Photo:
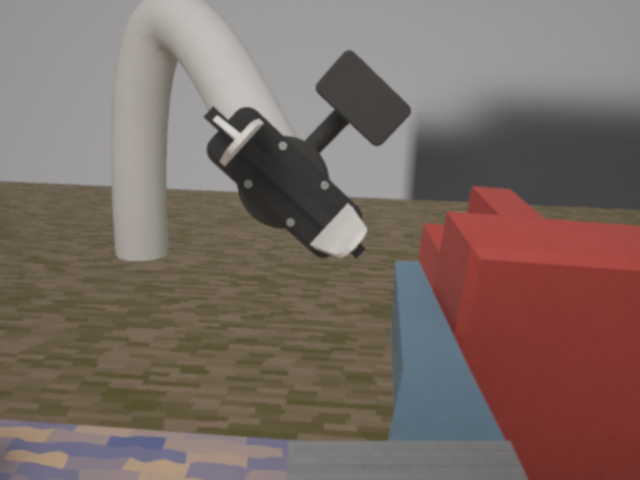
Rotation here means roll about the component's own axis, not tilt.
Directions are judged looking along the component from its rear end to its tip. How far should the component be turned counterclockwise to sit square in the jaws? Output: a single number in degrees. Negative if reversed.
4.5
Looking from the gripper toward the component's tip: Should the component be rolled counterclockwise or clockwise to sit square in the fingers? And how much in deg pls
Counterclockwise, 4.5°
